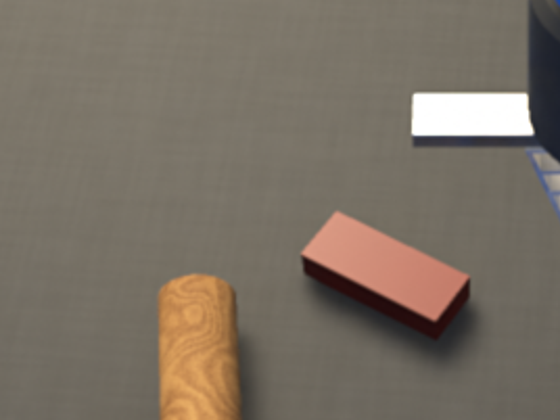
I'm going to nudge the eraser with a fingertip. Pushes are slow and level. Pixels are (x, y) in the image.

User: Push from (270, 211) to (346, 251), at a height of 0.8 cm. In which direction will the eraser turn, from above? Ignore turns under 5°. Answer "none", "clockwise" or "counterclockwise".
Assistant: none

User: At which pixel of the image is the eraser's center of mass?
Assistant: (385, 275)
